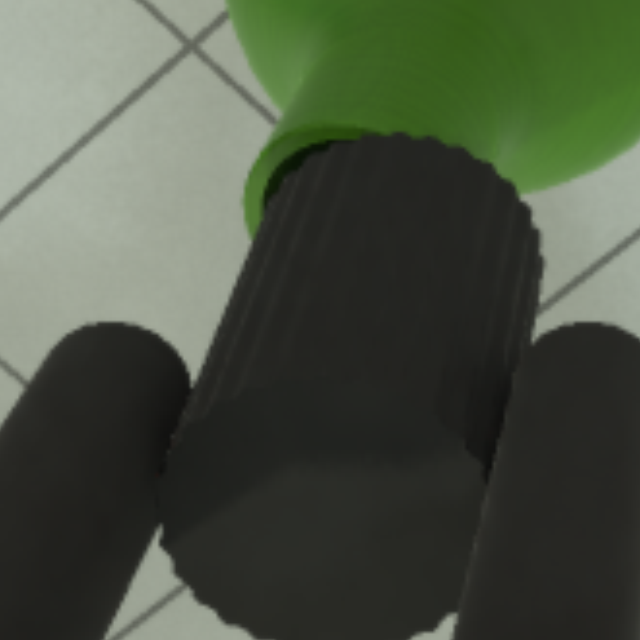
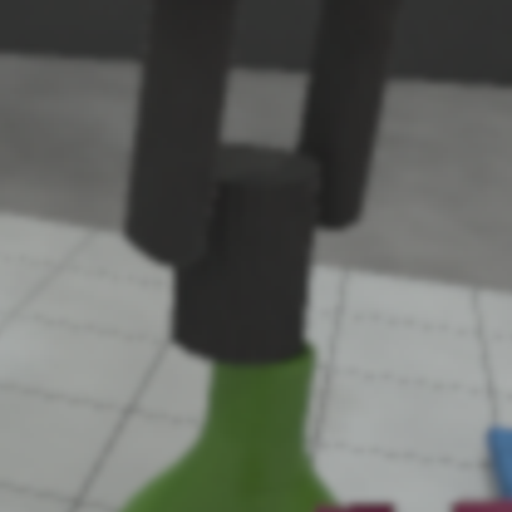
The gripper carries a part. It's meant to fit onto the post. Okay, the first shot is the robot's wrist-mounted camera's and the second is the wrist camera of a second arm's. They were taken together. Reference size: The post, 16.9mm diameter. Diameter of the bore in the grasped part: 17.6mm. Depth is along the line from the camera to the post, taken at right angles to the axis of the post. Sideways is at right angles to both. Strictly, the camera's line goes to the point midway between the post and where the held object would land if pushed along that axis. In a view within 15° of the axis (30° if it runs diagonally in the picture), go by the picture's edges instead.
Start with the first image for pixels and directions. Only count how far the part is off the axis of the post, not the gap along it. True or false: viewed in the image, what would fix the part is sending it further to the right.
False
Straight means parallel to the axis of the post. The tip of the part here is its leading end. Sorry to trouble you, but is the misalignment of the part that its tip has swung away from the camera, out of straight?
Yes
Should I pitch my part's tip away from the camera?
No.
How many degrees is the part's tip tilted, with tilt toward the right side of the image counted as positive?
-4°
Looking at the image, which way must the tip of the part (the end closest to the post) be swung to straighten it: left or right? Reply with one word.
right
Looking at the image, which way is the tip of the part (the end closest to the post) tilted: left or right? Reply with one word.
left
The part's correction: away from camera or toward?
Toward the camera.
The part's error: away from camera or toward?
Away from the camera.
